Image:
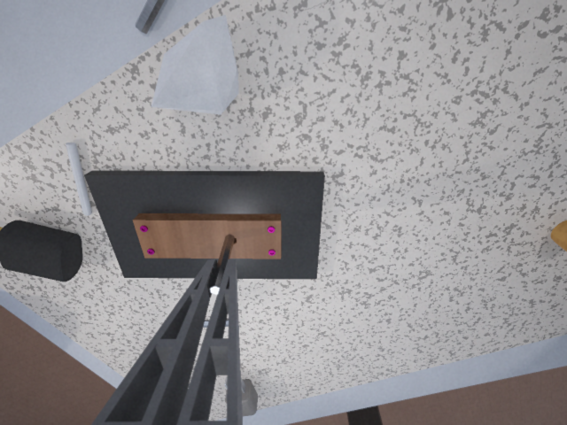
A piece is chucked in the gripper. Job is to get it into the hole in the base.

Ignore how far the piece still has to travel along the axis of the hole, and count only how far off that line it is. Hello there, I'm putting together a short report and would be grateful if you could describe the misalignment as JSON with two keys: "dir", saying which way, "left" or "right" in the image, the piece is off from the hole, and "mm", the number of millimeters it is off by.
{"dir": "left", "mm": 1.4}
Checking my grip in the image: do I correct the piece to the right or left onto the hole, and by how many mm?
Right, 1.4 mm
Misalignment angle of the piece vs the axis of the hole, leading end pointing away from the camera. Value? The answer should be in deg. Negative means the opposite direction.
0
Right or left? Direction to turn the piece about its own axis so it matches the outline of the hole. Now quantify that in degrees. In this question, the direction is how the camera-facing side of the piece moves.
Hard to tell from this view: probably between 25° left and 6° right. A closer look or another angle would help.
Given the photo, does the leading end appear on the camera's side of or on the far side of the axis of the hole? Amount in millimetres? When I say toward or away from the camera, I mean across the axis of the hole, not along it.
camera's side, 3.0 mm
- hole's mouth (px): (231, 240)
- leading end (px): (230, 237)
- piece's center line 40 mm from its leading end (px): (216, 287)
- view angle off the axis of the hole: 37°
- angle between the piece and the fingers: 0°
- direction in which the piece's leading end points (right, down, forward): [-0.01, -0.49, 0.87]
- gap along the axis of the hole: 1.4 mm
